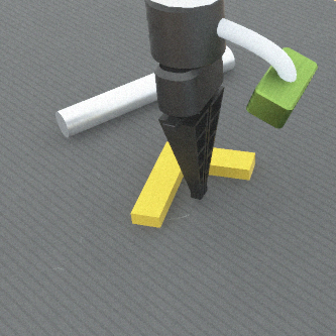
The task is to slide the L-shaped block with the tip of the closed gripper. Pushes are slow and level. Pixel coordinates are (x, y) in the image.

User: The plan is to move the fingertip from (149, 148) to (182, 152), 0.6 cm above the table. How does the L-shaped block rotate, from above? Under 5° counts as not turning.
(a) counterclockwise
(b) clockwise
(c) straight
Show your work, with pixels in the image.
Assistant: In the image, it goes mostly right.
The center of mass is at (185, 174).
The push's line passes above the center of mass.
Pushing right, above the center of mass, turns it clockwise.
Answer: b
